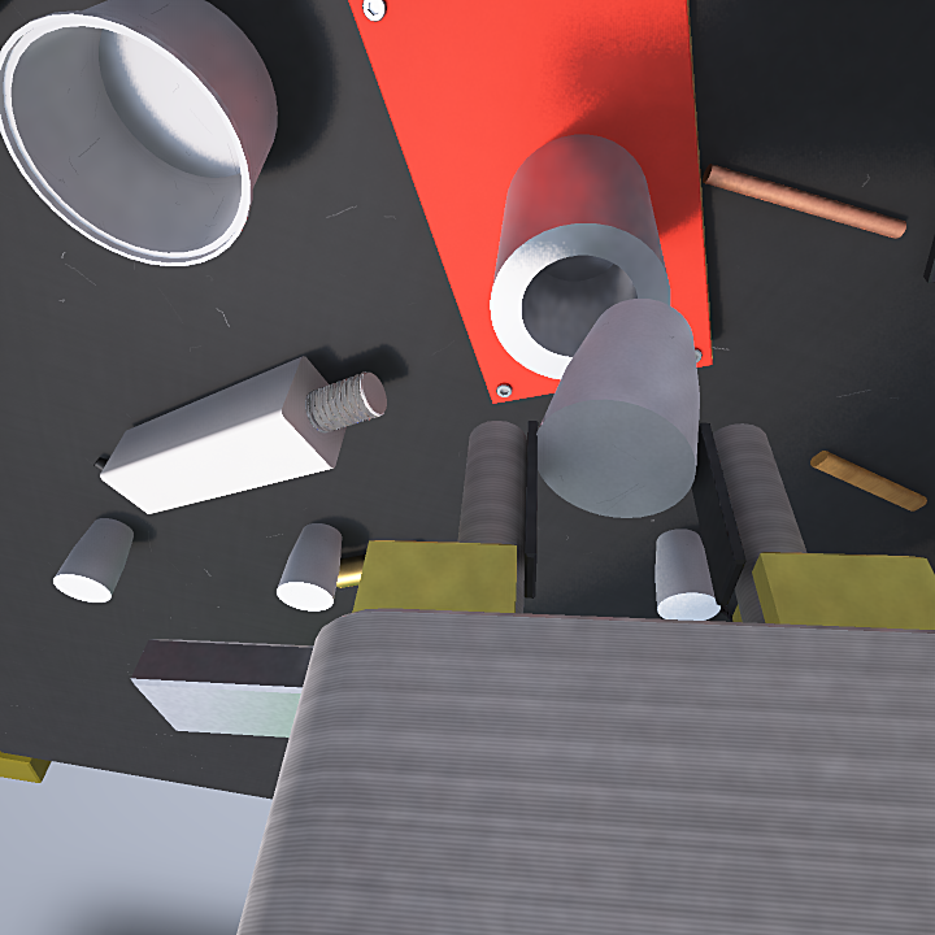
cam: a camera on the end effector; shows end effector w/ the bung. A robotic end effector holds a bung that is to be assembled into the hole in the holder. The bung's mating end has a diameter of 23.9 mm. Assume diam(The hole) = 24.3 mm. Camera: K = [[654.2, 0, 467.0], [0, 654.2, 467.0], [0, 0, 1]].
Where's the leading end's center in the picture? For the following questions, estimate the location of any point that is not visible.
[641, 342]
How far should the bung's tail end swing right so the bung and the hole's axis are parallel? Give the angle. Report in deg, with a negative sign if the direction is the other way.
12
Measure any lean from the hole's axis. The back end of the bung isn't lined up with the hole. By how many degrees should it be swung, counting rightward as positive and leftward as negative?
+12°
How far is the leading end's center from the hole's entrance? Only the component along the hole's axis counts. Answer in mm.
14.2 mm
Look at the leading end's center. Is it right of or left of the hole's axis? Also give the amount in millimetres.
right, 11.6 mm
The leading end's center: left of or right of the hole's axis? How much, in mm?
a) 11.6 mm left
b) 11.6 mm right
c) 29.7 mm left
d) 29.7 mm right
b
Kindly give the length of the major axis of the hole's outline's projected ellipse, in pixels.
117 px
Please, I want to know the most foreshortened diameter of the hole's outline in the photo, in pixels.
101 px
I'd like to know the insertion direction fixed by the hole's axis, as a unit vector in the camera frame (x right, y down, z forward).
[0.11, -0.70, 0.71]
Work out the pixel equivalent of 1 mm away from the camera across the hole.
4.2
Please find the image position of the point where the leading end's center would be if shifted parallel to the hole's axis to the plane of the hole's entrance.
[635, 303]
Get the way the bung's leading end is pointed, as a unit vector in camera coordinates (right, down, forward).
[0.31, -0.68, 0.66]
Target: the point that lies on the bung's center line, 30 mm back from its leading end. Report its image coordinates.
[615, 446]
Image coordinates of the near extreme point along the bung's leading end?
[639, 298]
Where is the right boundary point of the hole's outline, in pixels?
[637, 301]
